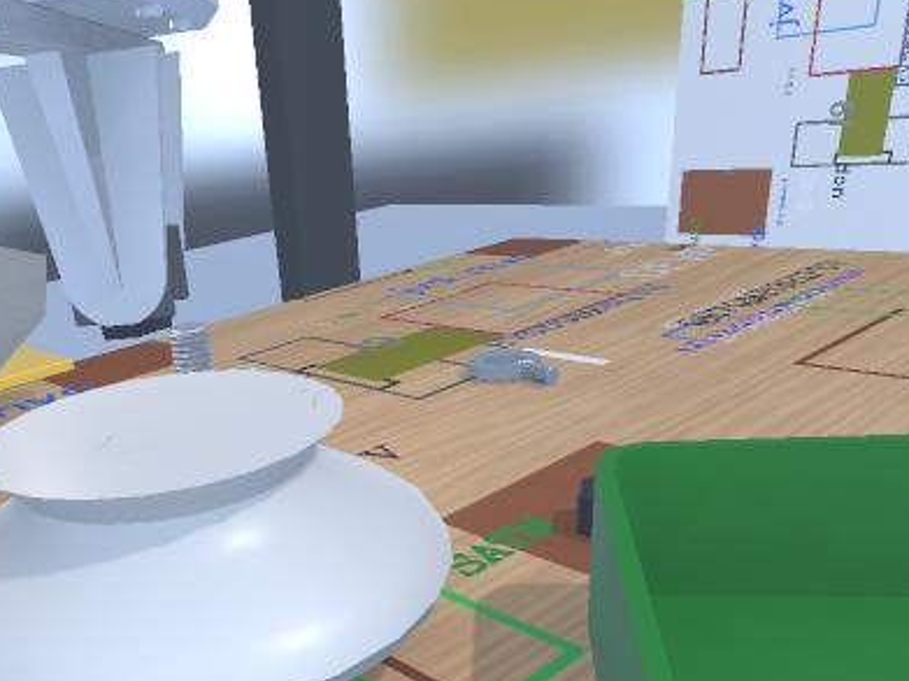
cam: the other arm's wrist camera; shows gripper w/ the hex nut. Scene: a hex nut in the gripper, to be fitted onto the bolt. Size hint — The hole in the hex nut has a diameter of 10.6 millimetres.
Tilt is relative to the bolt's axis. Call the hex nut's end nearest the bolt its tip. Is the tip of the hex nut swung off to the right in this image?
Yes.

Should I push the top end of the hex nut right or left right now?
Right

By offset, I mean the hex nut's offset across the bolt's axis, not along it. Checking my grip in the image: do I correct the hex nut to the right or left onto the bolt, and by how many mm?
Right, 11.3 mm

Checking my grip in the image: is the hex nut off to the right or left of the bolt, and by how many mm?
Left, 11.3 mm

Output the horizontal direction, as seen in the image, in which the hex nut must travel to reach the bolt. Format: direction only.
right
